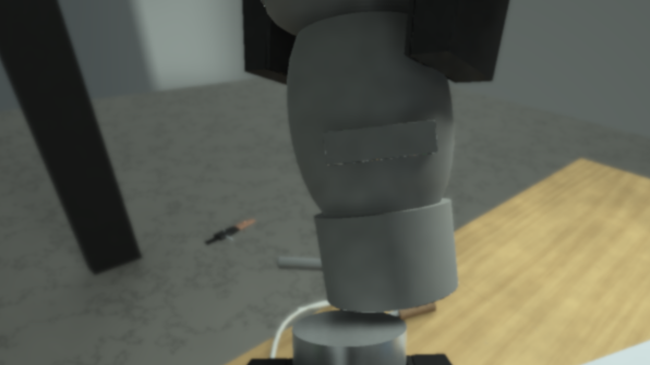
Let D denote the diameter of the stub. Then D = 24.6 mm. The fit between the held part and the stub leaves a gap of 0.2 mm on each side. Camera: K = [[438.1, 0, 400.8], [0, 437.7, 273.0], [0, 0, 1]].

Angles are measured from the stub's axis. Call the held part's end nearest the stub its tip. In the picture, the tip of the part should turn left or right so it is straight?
left
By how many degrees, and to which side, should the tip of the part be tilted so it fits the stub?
8° to the left
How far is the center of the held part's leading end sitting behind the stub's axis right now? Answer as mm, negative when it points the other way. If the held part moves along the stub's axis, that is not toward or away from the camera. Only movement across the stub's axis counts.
16.0
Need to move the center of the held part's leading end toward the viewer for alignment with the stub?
yes
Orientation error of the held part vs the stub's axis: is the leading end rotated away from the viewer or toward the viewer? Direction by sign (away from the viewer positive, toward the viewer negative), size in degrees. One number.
1
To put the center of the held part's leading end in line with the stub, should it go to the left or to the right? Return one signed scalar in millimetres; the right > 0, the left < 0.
-9.9
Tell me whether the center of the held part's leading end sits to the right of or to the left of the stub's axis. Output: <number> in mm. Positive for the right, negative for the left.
9.9
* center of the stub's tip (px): x=350, y=325
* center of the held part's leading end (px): x=392, y=290
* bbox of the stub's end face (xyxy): [292, 309, 406, 346]
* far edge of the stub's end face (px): x=352, y=309
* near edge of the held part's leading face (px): x=396, y=311
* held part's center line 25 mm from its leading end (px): x=380, y=190
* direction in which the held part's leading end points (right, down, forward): [0.11, 0.96, 0.24]
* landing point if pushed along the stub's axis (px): x=392, y=305
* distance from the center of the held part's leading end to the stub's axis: 18.8 mm
